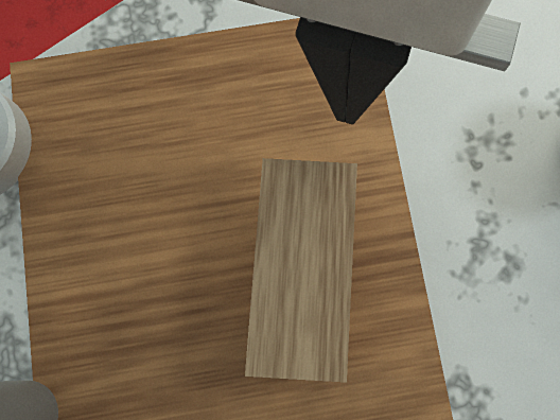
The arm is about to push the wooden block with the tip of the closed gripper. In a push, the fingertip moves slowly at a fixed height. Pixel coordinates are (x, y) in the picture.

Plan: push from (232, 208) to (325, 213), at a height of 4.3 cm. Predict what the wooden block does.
It slides, and turns clockwise by about 35° (seen from above).

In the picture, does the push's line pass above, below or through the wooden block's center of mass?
Above it

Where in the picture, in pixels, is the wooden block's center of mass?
(305, 272)

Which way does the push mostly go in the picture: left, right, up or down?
right
